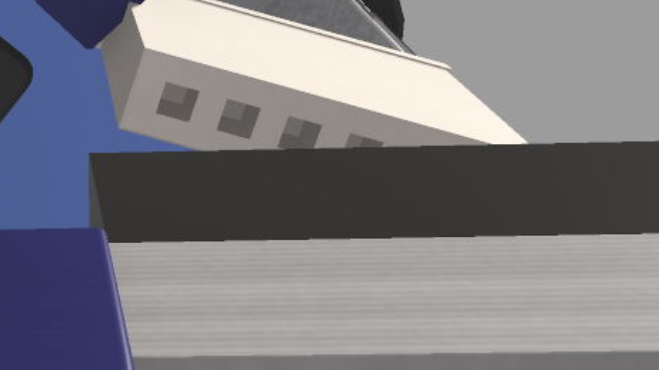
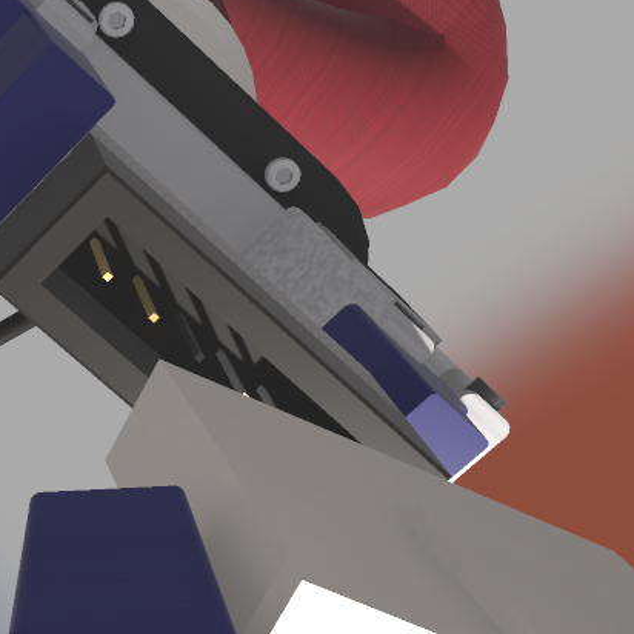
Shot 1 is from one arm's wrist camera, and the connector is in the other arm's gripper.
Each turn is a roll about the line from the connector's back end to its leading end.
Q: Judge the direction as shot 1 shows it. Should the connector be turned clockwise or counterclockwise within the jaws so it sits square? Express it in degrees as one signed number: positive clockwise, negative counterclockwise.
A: 29
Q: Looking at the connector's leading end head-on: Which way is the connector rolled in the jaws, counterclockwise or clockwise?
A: counterclockwise
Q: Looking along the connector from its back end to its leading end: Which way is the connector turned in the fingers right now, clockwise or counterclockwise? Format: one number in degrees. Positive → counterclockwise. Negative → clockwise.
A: -29
